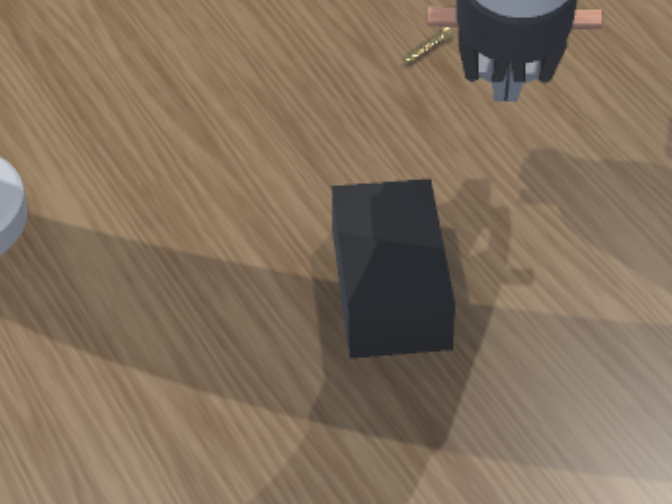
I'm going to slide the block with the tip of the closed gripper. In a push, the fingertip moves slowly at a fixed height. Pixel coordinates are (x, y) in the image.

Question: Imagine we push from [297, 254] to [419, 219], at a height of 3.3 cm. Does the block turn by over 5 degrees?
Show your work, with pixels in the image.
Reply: In the image, it goes mostly right.
The center of mass is at [391, 266]. Projected to the push's height, it's at [391, 248].
The push's line passes above the center of mass.
Pushing right, above the center of mass, turns it clockwise.
Answer: Yes.
